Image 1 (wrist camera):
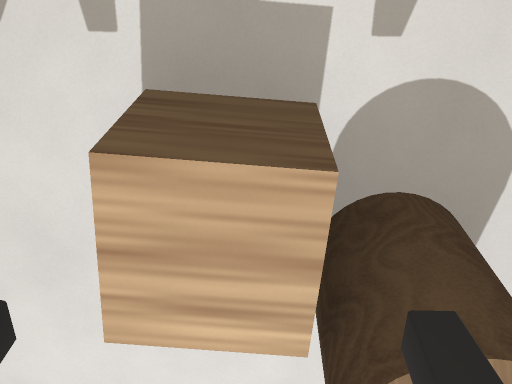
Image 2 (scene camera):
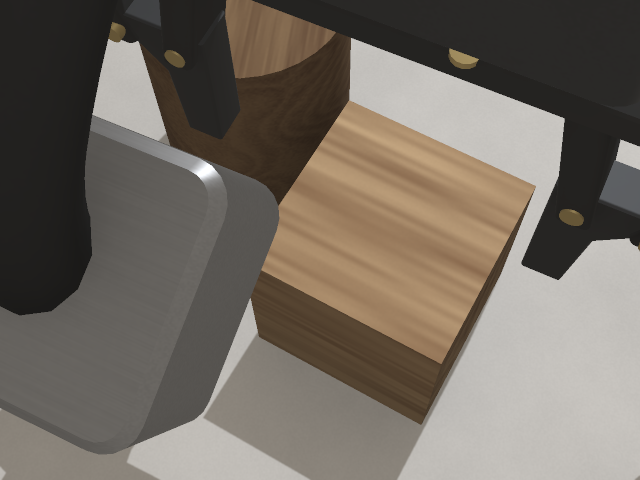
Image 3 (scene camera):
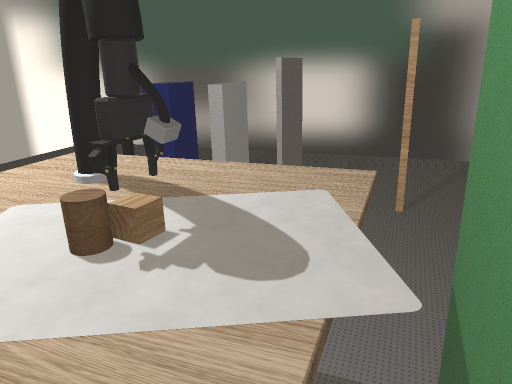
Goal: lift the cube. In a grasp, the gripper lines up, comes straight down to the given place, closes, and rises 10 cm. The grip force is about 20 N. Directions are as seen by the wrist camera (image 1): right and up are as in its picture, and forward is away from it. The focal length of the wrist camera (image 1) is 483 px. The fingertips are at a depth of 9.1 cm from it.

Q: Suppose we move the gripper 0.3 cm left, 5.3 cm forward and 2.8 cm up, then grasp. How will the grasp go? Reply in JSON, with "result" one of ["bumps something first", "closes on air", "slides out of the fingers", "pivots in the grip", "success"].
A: {"result": "success"}

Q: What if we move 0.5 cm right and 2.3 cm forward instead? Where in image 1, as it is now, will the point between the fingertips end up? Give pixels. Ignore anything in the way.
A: [236, 298]

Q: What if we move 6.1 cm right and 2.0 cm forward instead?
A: [480, 302]
